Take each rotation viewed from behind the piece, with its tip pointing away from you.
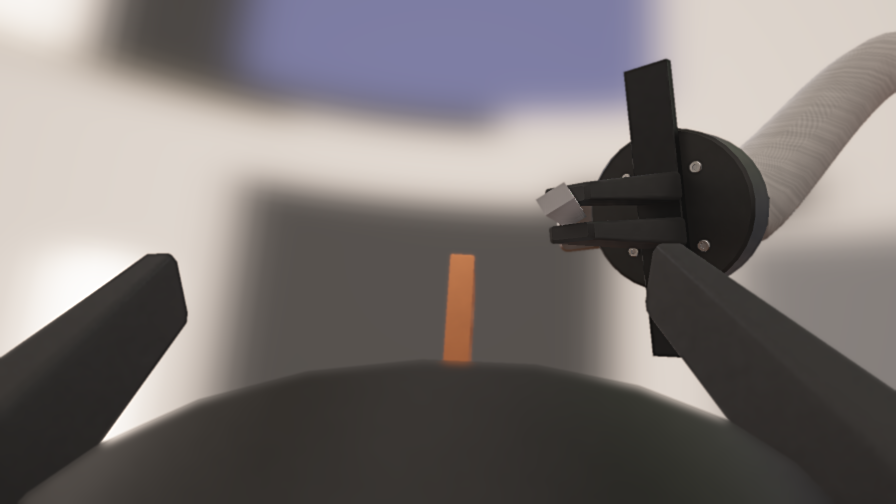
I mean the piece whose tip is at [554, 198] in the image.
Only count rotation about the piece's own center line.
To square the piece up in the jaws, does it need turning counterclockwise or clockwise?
counterclockwise
